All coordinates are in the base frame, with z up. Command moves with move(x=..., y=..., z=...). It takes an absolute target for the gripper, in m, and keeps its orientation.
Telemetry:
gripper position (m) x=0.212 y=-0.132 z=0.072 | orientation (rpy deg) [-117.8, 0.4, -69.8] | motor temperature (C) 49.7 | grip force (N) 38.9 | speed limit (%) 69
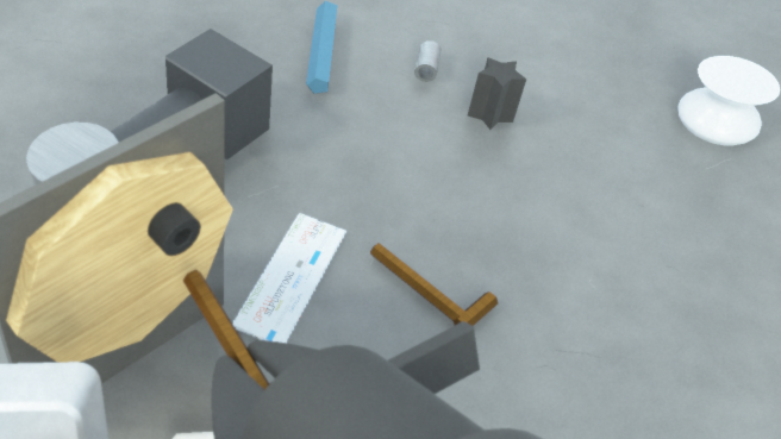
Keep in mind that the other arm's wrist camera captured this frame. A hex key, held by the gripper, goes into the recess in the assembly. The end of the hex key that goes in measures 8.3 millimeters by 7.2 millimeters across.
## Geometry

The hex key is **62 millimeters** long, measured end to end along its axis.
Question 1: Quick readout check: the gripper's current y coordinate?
-0.132 m
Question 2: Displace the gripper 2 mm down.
move(x=0.212, y=-0.132, z=0.070)
